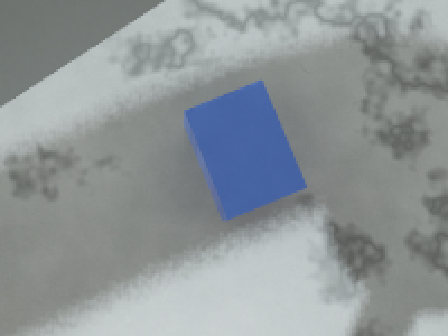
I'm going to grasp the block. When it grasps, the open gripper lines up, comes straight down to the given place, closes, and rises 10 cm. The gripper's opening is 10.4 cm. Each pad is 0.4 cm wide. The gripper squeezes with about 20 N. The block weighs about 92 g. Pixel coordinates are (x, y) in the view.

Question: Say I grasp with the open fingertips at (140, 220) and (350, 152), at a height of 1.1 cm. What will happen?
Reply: It's held firmly, and lifts cleanly.
